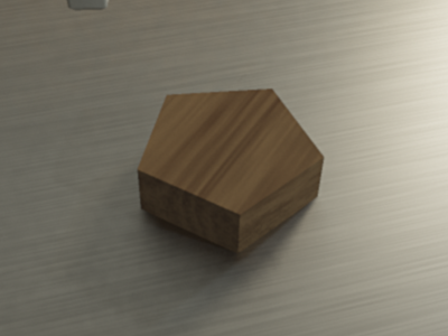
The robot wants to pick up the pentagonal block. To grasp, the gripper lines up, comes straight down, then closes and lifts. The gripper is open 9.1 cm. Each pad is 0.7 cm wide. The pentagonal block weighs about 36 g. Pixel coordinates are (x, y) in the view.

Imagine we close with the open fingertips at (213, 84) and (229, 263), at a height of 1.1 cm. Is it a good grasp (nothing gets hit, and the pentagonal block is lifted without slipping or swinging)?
Yes.
